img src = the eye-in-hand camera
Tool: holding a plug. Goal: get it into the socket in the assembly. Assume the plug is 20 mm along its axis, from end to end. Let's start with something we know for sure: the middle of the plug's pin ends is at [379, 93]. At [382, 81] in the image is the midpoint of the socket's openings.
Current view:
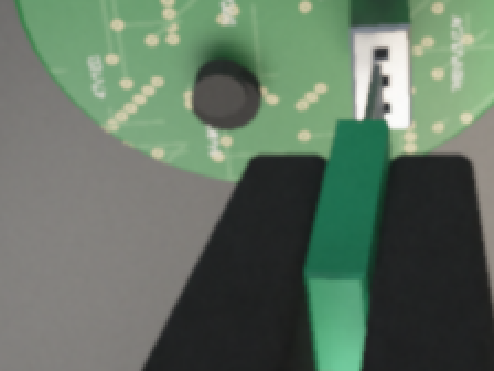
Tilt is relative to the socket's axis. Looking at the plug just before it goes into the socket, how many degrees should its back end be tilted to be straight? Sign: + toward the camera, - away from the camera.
+2°

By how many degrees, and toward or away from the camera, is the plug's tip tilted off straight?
2 degrees, toward the camera.

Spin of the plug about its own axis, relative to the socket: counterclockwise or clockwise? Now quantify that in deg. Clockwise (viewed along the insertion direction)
Counterclockwise, 1 degree
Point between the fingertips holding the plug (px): [362, 222]
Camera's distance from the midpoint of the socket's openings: 8.4 cm
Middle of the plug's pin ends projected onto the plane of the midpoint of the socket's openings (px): [378, 83]
